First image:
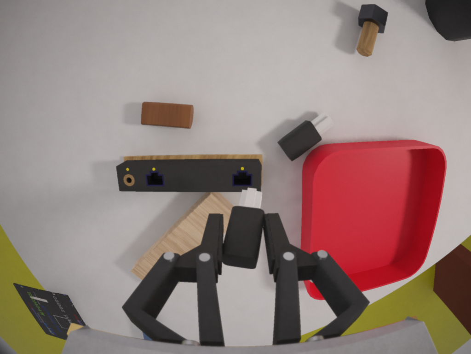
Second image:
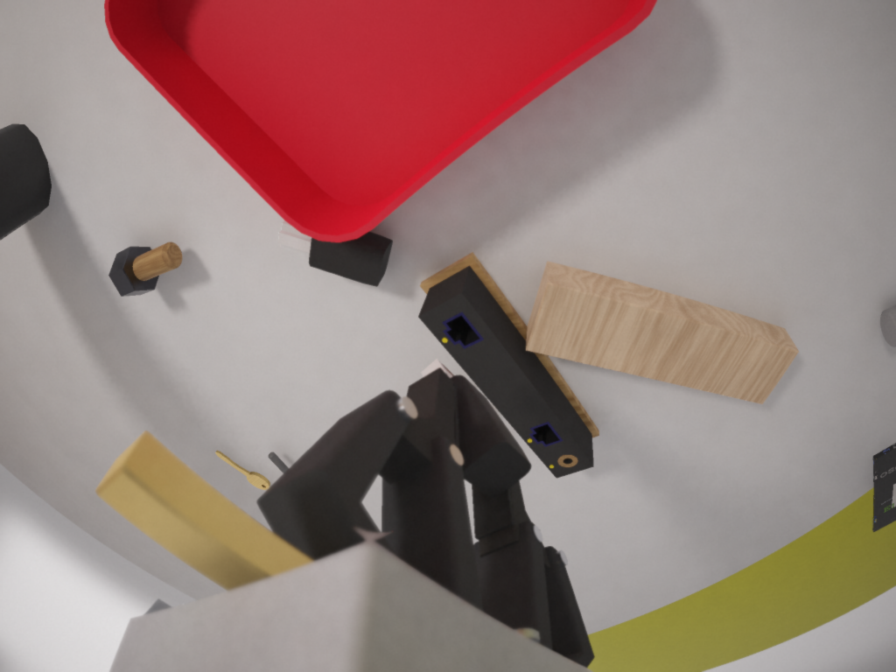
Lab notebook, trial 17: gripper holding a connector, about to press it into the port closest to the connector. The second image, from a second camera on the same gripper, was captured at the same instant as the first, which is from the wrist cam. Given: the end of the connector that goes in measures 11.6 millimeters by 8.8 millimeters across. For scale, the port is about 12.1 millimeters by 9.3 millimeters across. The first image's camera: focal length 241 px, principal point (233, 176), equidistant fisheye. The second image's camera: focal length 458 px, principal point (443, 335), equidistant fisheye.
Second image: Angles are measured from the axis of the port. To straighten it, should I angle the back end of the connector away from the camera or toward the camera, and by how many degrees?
Away from the camera, 14.3 degrees
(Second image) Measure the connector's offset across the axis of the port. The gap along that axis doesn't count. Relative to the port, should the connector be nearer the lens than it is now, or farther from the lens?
Farther
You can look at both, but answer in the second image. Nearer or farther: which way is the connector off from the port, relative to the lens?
Nearer
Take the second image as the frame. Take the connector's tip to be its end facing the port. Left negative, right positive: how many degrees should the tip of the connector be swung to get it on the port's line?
27.3°
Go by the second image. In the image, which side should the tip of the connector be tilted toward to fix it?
Right
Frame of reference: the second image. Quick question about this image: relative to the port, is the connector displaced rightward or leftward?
It's displaced leftward.
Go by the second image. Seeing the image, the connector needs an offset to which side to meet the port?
The right
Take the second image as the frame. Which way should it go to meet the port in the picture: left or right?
Right
